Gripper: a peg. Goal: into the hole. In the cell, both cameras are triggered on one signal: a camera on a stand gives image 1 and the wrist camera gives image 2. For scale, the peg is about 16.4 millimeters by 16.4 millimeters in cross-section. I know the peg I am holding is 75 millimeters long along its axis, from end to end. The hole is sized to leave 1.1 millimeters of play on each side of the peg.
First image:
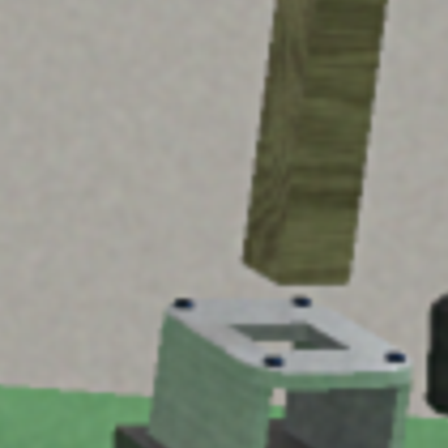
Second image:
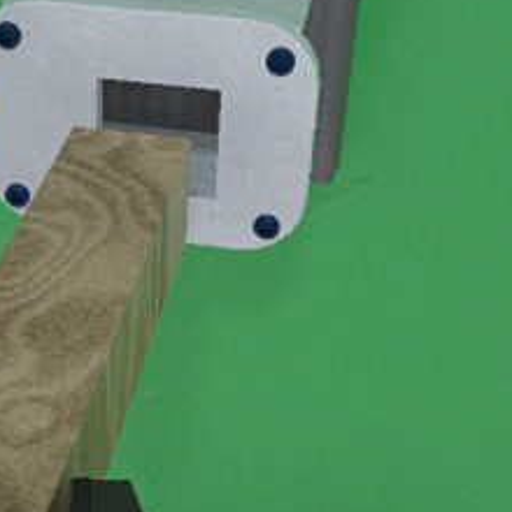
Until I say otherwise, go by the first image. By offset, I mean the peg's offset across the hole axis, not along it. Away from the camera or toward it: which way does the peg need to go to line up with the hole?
toward
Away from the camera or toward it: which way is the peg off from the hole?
away
